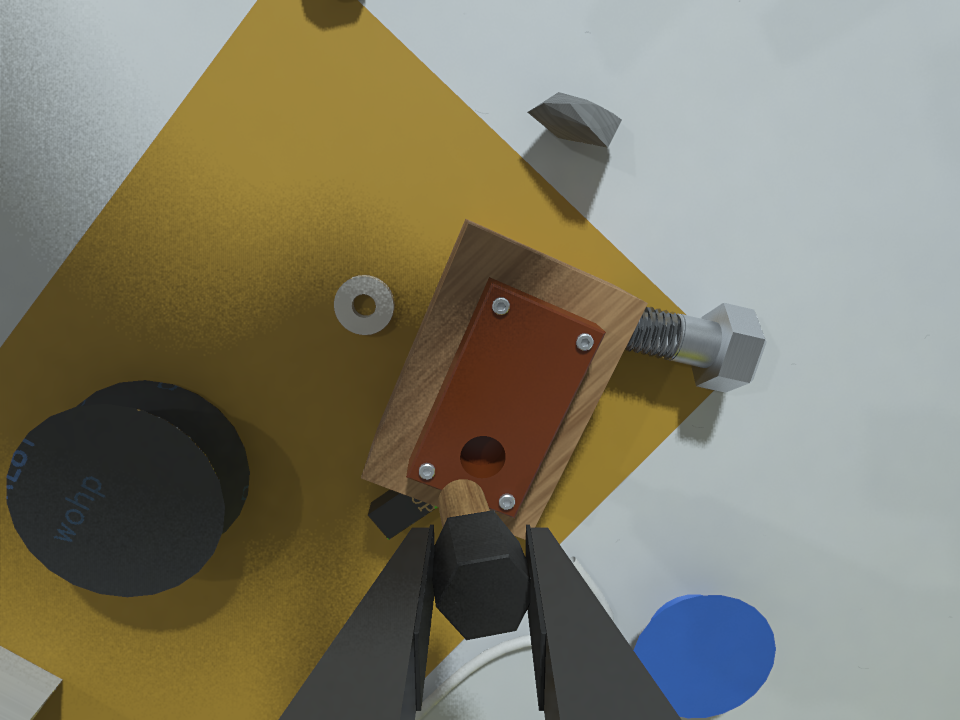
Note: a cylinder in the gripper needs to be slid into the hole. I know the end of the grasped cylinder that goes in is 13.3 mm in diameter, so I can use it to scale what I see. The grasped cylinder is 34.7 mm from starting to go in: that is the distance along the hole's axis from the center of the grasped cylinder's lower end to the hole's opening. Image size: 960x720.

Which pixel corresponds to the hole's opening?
[482, 457]
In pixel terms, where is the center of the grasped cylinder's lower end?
[461, 500]
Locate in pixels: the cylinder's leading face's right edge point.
[484, 497]
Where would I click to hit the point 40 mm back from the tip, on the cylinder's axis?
[483, 584]
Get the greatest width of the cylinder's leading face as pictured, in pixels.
47 px
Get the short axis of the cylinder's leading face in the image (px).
42 px
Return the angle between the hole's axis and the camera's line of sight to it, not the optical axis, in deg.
24°
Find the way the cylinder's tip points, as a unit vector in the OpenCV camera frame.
[-0.15, -0.25, 0.96]
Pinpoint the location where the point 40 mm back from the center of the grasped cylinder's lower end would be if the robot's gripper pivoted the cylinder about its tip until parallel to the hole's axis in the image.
[463, 585]
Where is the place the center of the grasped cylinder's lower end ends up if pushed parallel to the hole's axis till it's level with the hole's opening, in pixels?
[460, 452]
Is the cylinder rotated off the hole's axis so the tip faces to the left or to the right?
left
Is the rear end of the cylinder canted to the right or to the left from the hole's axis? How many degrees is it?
right, 6°
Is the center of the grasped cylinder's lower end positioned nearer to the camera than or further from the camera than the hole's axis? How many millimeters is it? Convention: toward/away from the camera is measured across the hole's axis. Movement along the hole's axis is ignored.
nearer, 2.3 mm
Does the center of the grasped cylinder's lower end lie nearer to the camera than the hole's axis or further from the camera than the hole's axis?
nearer
